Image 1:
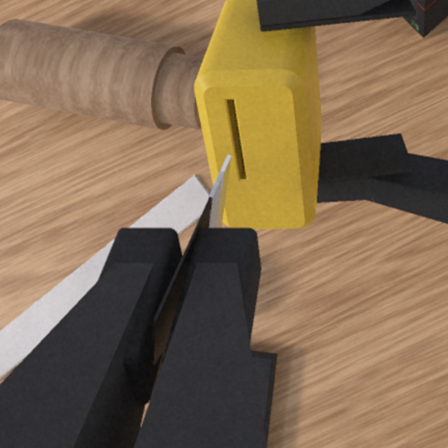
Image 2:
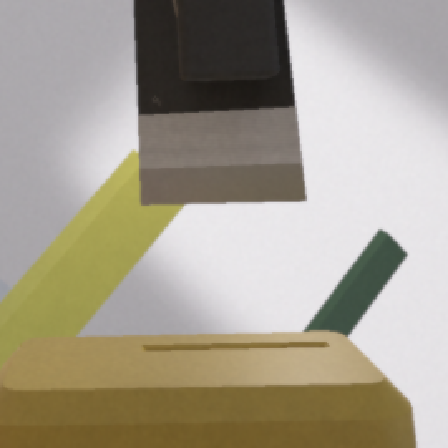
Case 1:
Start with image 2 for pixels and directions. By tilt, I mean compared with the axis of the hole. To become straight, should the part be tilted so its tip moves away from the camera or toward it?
It should be tilted so its tip moves away from the camera.
